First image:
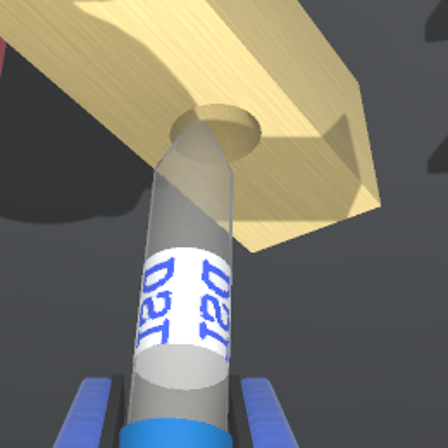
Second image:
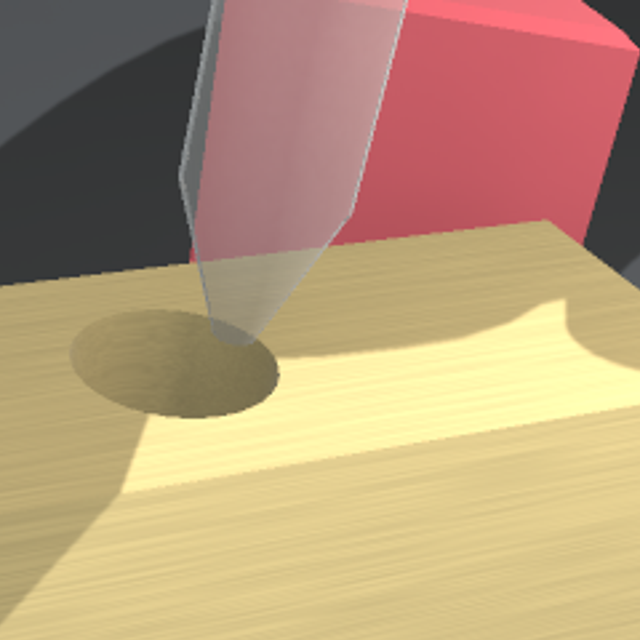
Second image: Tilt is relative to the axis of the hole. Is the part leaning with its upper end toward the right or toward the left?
Its upper end is leaning toward the right.
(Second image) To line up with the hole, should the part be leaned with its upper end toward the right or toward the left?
Its upper end should be leaned toward the left.
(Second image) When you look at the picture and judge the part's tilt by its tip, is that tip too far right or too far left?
The tip is too far left.
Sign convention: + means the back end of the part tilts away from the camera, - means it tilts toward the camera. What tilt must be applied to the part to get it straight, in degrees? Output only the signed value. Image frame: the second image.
-3
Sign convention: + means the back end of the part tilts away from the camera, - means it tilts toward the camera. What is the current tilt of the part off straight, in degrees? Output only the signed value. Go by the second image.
+3
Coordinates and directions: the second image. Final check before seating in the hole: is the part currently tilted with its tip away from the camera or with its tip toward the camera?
It is tilted with its tip 3° toward the camera.
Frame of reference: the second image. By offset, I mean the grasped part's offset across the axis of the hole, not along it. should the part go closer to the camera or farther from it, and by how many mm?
closer to the camera, 3 mm
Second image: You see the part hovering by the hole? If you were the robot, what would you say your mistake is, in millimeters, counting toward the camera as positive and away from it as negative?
-3 mm
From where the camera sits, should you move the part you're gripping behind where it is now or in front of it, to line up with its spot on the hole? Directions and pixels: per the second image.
In front
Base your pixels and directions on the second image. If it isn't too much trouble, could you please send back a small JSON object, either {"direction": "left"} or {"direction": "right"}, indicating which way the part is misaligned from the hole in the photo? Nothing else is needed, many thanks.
{"direction": "right"}
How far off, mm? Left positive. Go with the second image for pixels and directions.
-5 mm
